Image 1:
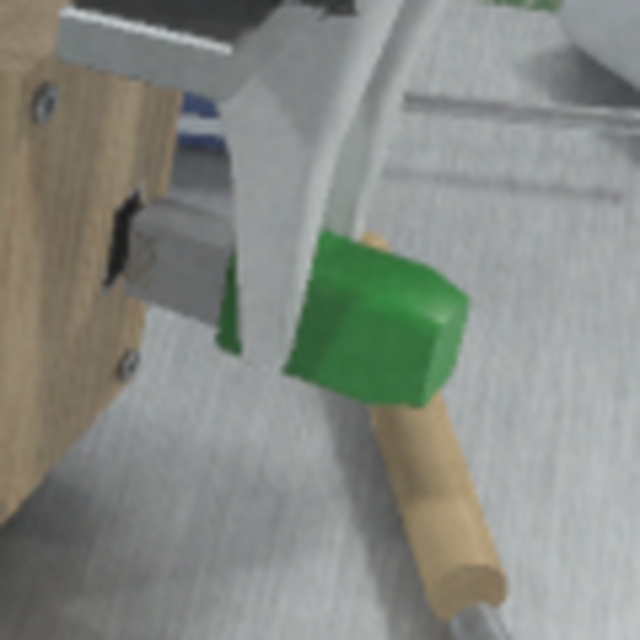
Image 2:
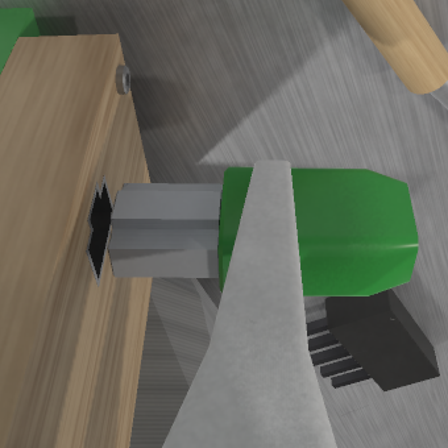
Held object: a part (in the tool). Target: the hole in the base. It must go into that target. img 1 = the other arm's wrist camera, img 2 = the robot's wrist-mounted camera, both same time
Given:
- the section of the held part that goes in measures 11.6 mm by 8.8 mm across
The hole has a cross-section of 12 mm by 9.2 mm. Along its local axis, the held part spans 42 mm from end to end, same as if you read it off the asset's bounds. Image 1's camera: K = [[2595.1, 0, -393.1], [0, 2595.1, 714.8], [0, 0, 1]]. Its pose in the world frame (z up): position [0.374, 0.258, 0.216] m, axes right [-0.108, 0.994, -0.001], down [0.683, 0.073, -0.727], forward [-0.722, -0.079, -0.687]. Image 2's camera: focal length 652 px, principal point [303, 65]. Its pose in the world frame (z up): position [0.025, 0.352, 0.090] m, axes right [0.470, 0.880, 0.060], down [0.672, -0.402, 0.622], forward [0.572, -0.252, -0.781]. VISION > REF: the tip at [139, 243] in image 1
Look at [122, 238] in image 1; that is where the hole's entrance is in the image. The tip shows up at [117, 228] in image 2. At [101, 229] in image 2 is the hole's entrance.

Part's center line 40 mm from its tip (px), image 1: [429, 346]
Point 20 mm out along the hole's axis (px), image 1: [265, 287]
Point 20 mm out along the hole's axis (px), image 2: [240, 222]
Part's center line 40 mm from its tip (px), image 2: [392, 231]
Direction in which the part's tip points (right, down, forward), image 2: [-1.00, -0.02, -0.06]
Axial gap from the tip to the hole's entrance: 2.4 mm
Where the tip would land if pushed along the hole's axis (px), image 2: [101, 229]
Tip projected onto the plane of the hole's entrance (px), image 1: [122, 238]

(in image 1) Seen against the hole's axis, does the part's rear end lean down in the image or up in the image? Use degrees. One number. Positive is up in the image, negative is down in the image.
0

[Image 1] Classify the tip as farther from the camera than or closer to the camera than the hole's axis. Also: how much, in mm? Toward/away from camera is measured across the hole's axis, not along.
0.0 mm

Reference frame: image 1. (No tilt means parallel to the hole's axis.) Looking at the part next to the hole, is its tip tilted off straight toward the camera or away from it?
Its tip is tilted off away from the camera.

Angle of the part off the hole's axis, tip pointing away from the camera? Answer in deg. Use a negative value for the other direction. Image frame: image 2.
-2
